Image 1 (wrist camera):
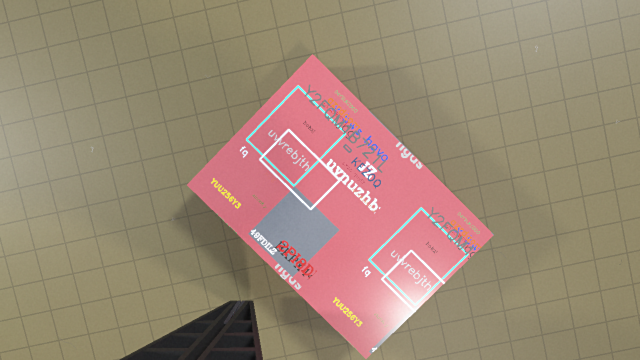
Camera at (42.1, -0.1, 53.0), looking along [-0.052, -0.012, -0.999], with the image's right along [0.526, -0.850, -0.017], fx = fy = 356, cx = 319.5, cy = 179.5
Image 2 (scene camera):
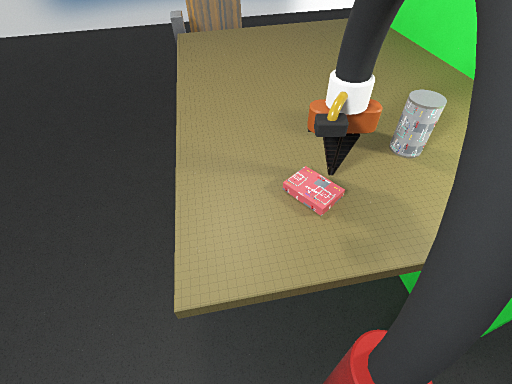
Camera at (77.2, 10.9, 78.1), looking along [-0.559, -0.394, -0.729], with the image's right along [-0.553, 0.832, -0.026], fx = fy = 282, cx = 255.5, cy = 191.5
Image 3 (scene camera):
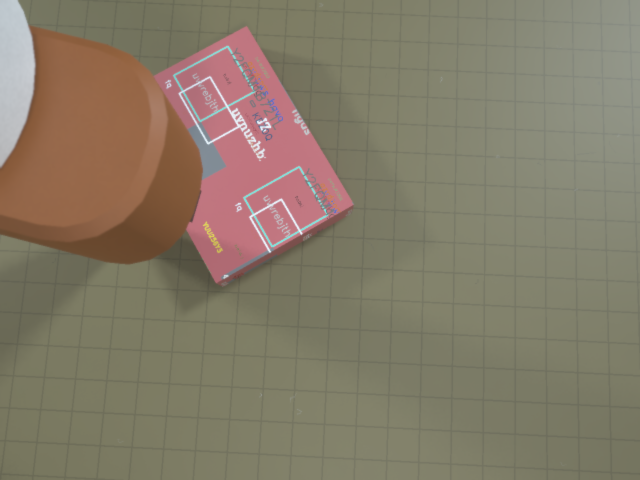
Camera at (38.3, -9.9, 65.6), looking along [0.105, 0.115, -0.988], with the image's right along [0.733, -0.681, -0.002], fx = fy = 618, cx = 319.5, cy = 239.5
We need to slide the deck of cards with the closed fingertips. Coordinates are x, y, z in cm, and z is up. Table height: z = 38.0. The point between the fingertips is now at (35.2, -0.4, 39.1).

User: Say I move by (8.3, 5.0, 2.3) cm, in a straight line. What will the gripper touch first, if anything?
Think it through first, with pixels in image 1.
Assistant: Path of the gripper's tip: (241, 313) to (225, 50)
Height above the table: 1.1 cm to 3.4 cm
After 2.5 cm, a finger hits the deck of cards at (249, 244).
Answer: The deck of cards

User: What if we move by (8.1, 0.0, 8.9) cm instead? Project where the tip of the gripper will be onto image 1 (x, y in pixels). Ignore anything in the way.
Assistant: (391, 100)

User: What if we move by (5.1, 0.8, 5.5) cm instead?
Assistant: (269, 218)

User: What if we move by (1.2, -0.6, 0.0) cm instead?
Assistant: (269, 296)

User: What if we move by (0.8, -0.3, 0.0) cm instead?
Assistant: (258, 299)
